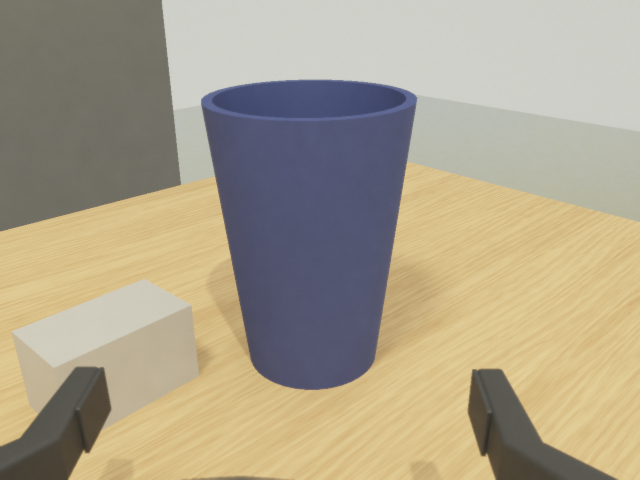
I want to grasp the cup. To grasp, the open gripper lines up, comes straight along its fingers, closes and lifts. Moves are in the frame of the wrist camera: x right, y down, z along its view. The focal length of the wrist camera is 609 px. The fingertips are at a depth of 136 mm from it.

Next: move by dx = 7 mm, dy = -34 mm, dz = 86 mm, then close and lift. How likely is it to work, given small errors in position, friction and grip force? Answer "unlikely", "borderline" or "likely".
likely

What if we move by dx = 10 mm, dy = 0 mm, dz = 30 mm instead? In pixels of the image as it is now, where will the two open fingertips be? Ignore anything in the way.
(183, 362) and (481, 363)

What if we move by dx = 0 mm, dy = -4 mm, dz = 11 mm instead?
(123, 361) and (458, 362)
